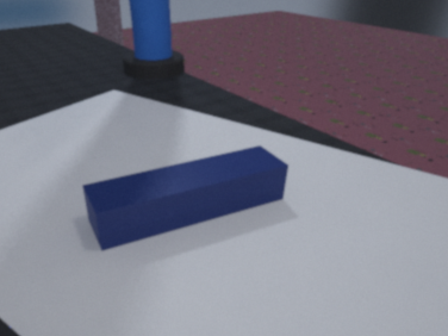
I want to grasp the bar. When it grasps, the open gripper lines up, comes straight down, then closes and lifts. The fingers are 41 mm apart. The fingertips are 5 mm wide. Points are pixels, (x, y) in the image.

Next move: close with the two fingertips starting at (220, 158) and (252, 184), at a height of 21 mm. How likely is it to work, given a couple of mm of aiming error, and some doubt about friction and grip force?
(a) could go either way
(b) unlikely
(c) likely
a
